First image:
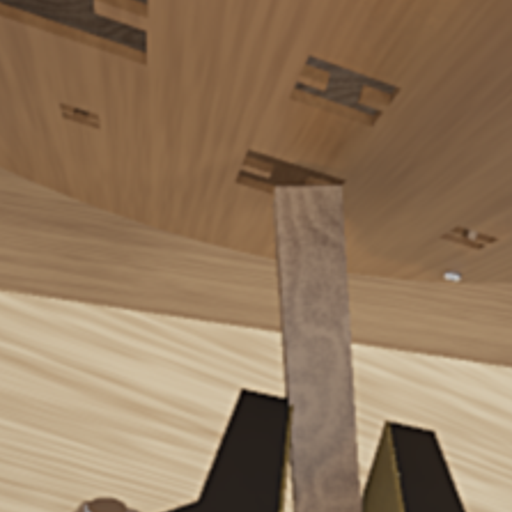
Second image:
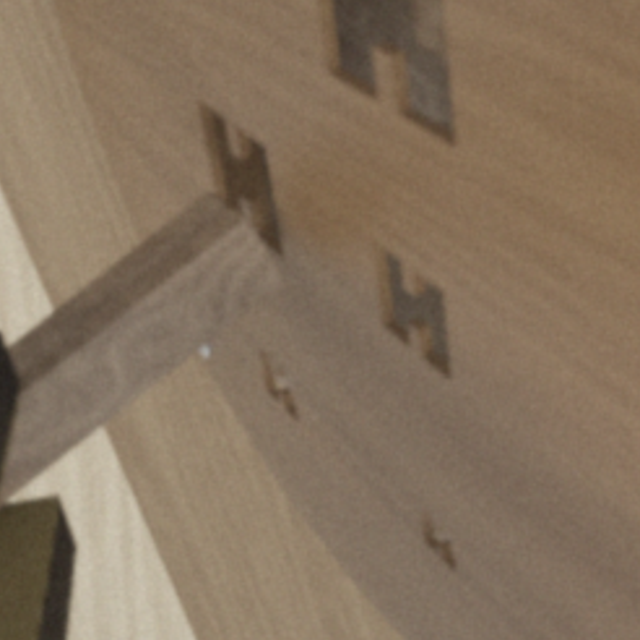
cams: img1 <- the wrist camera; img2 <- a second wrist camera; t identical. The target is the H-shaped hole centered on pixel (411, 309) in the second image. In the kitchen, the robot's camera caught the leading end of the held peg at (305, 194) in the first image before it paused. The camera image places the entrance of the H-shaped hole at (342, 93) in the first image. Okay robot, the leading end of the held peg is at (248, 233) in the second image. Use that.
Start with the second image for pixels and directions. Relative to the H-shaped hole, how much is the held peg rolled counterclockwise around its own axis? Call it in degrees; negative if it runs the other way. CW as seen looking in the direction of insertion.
8.1
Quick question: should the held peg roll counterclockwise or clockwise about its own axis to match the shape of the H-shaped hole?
clockwise
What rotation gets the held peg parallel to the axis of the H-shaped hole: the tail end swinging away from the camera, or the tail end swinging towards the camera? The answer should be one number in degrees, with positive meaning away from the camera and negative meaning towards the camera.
-11.5
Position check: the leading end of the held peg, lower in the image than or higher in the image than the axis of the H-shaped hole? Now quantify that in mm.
17.0 mm higher
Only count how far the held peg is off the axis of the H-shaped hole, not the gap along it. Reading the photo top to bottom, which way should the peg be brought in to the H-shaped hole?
Toward the bottom
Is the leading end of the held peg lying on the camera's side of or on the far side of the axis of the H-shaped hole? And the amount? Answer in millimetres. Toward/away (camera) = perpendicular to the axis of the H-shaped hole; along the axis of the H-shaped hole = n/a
23.6 mm to the far side
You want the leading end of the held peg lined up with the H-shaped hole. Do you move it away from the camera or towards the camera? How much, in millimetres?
23.6 mm towards
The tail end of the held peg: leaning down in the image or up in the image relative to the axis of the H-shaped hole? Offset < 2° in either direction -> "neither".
down
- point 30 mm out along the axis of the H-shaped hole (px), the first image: (297, 302)
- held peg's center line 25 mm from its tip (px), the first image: (314, 335)
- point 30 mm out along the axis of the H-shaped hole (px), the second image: (187, 422)
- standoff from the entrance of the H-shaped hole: 4.7 mm
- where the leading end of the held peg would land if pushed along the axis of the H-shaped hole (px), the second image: (278, 220)
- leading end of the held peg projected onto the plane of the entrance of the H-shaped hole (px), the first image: (311, 169)
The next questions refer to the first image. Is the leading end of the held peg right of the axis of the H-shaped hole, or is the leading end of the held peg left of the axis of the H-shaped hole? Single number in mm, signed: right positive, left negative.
-2.3
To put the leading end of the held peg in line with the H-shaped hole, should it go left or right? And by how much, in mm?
2.3 mm right
